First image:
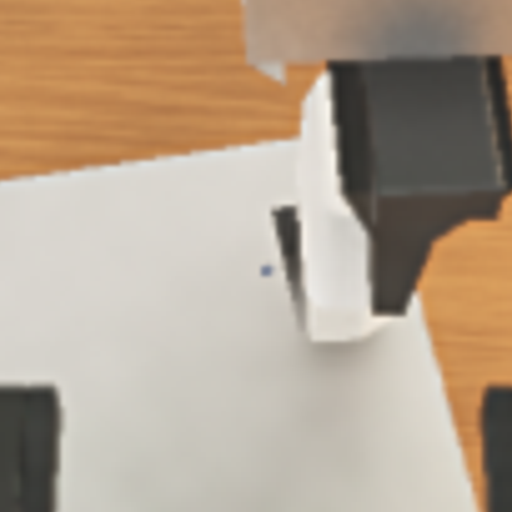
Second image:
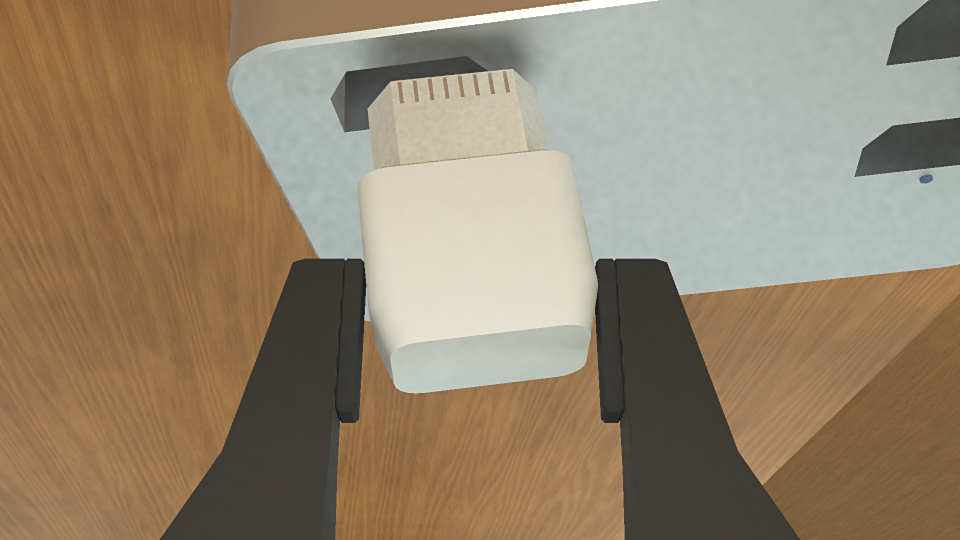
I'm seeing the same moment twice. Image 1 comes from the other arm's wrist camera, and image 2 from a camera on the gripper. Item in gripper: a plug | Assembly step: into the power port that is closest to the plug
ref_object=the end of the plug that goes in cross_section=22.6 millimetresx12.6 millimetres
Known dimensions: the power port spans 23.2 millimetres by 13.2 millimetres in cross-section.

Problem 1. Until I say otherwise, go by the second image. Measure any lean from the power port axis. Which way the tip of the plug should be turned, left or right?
It should be turned to the right.
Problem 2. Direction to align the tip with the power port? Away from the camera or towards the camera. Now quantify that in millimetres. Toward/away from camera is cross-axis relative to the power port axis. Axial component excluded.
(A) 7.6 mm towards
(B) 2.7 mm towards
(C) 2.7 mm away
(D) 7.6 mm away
C
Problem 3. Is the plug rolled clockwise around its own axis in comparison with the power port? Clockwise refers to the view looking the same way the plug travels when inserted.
yes
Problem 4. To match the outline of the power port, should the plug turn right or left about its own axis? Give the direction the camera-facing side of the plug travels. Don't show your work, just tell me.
left
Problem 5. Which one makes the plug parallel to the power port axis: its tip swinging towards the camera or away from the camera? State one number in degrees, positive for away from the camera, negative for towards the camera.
-1
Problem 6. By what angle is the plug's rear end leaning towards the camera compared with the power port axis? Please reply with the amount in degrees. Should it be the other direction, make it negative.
1
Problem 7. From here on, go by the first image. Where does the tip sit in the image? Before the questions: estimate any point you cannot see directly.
(346, 274)
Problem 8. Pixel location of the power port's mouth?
(325, 262)
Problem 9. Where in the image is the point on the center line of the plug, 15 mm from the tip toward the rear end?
(355, 226)
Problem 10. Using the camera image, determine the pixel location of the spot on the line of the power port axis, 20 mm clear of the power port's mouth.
(332, 187)
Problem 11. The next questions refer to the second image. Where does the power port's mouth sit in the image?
(415, 94)
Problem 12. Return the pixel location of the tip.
(452, 104)
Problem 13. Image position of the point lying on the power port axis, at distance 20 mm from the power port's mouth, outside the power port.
(418, 218)
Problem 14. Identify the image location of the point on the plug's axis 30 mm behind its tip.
(482, 300)
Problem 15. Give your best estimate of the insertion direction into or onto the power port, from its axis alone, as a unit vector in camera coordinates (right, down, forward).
[-0.05, -0.87, 0.48]
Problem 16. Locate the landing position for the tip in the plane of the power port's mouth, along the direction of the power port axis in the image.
(451, 80)
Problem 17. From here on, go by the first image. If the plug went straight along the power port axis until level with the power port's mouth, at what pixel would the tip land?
(344, 288)
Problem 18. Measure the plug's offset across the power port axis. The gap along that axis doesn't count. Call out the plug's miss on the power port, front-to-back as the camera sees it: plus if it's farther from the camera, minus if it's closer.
-4.5 mm
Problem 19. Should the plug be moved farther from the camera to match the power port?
Yes
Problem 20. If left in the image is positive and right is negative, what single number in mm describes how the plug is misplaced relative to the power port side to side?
-3.4 mm
